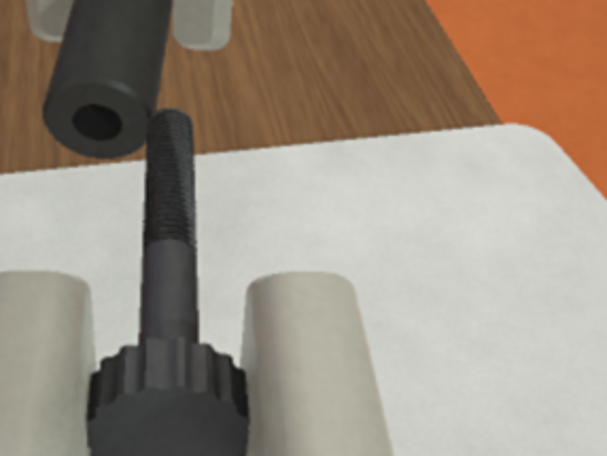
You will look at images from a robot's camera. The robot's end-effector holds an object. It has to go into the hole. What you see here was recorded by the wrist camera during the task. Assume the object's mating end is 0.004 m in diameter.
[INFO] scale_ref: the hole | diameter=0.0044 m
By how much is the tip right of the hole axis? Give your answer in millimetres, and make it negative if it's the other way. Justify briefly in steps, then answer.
Tip at x=170, y=125, hole at x=97, y=122
Gap along the axis ≈ 0.5 mm
Pushed straight in, it lands at x=170, y=121
Its miss has a component of 71.9 px right
Scale that way ≈ 11.68 px/mm
Offset = 71.9 / 11.68 = 6.2 mm
Answer: 6.2
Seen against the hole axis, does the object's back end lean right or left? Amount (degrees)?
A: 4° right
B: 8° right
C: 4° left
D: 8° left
A
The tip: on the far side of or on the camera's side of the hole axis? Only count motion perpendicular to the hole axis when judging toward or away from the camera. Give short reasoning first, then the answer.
Tip at x=170, y=125, hole at x=97, y=122
Gap along the axis ≈ 0.5 mm
Pushed straight in, it lands at x=170, y=121
Its miss has a component of 13.9 px towards the camera
Scale that way ≈ 8.38 px/mm
Offset = 13.9 / 8.38 = 1.7 mm
Answer: Camera's side
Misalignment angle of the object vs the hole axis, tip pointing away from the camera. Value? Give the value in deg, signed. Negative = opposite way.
9
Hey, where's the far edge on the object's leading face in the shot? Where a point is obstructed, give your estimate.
x=166, y=144
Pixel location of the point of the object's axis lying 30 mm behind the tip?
x=168, y=428
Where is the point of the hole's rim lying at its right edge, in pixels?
x=122, y=127
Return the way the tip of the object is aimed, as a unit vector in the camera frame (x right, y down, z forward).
[0.00, -0.60, 0.80]
